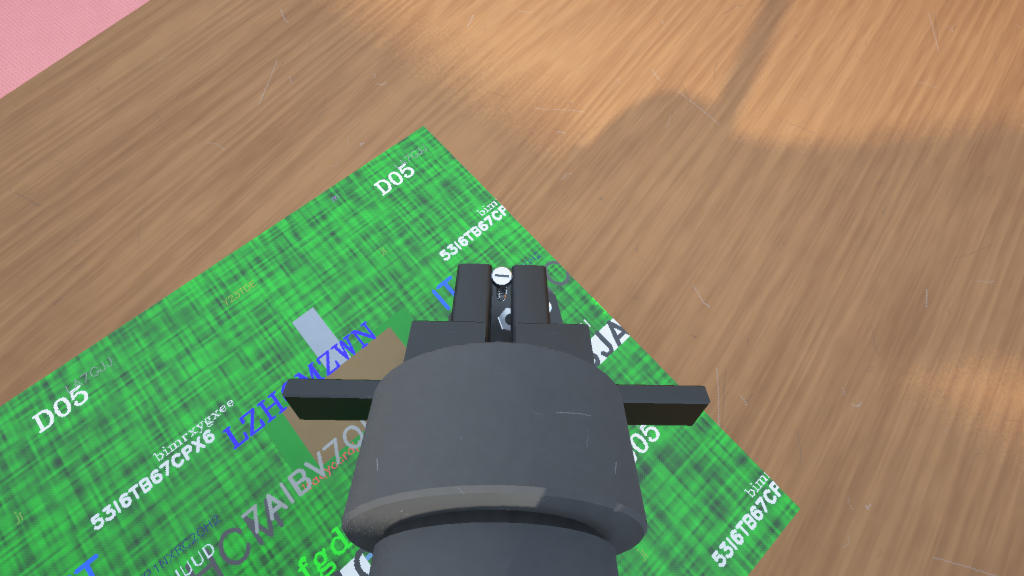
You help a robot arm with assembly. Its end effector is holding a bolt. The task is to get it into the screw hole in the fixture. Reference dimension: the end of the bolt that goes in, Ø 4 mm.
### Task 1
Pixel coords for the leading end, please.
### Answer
(501, 296)
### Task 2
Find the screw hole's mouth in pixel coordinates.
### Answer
(511, 319)
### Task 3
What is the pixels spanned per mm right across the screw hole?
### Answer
2.2
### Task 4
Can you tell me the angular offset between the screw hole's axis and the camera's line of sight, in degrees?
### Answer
15
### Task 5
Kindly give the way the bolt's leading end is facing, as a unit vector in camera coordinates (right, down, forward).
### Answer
[-0.03, 0.31, 0.95]
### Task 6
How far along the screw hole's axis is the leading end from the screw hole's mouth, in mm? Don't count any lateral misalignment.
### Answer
Can't tell exactly when looking along the axis: probably 1 to 20 mm. A side view would settle it.
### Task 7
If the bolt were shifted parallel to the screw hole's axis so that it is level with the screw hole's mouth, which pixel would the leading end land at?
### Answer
(501, 306)
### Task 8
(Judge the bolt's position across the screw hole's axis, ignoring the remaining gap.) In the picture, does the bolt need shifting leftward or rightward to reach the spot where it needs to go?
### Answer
It needs shifting rightward.
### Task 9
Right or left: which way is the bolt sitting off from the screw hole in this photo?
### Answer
left
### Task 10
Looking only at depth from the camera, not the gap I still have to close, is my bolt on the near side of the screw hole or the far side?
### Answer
It's on the far side.
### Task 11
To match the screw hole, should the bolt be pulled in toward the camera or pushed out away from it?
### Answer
Pulled in
